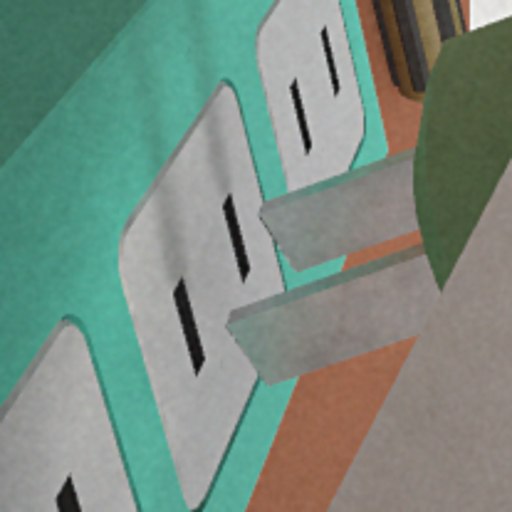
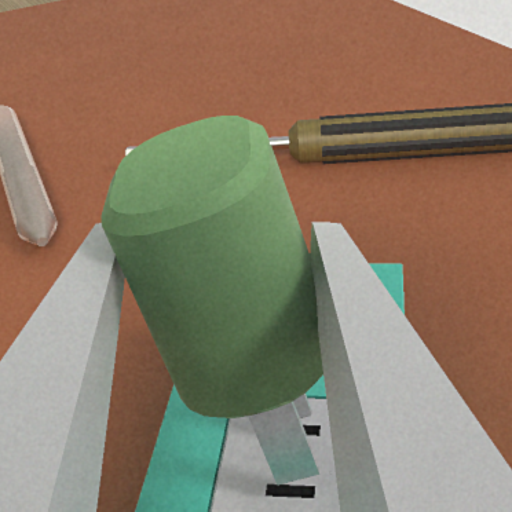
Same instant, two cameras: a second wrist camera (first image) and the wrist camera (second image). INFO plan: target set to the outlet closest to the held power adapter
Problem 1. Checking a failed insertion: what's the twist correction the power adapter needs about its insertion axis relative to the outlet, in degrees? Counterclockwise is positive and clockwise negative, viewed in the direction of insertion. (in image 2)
-9°
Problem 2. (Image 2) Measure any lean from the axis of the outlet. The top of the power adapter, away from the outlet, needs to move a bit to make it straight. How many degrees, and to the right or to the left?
13° to the right
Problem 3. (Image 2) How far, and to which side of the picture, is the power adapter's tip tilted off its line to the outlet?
13° to the right
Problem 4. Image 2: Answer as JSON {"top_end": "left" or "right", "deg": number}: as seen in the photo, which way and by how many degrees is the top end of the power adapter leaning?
{"top_end": "left", "deg": 13}
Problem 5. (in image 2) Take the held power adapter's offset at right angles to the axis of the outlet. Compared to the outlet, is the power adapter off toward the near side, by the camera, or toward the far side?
Toward the near side, 2 mm.
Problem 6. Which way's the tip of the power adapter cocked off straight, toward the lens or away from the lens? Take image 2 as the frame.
Toward
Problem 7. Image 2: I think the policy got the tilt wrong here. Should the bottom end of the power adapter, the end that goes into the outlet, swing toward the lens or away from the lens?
away
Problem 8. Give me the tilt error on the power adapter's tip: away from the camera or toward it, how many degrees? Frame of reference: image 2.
Toward the camera, 2°
